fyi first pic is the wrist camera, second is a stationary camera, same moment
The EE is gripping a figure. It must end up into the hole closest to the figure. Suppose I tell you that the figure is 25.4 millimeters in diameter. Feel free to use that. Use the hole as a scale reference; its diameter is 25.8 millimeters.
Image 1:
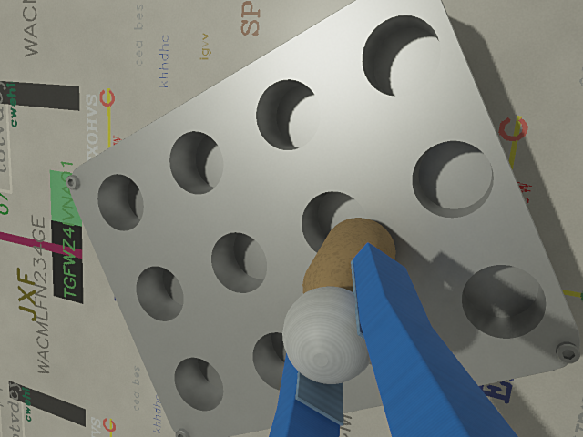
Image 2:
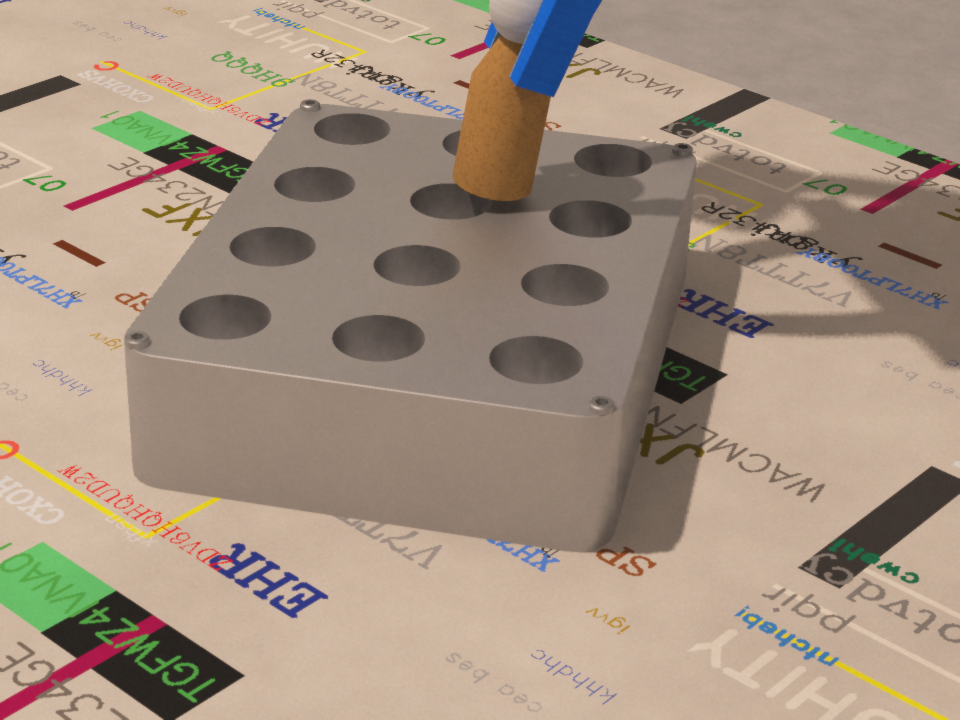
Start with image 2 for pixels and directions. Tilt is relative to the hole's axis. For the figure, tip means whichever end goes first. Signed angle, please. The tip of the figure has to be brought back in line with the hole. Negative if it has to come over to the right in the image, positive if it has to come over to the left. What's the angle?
-8°
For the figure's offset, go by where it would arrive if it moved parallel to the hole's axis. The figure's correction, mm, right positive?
-12.7 mm
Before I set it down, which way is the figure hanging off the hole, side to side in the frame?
Right
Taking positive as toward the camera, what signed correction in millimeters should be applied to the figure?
+4.2 mm
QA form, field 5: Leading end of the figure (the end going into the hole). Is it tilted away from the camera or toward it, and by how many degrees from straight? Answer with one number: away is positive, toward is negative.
-2°
